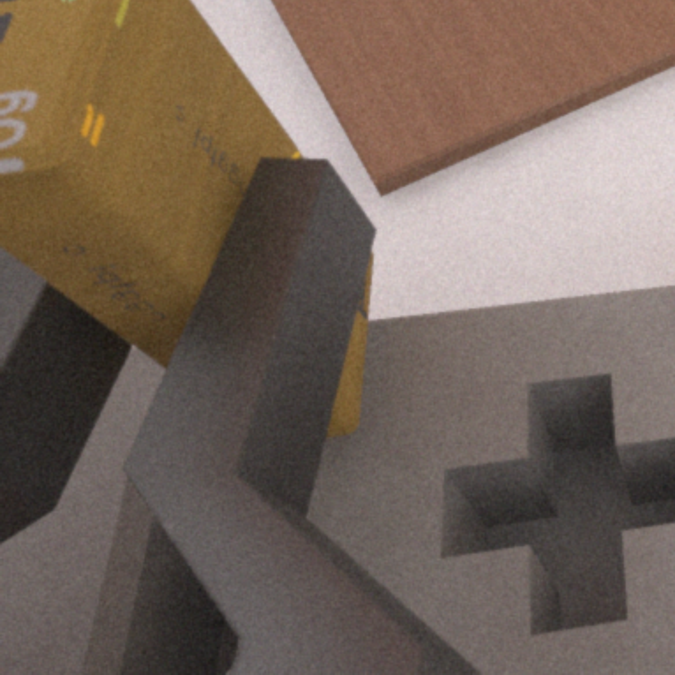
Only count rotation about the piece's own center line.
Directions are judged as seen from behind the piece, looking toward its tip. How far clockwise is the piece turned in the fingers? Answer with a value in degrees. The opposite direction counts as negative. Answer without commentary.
-12
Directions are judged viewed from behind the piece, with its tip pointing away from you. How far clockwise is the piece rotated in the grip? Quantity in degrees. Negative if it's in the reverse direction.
-12
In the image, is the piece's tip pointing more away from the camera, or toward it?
Away
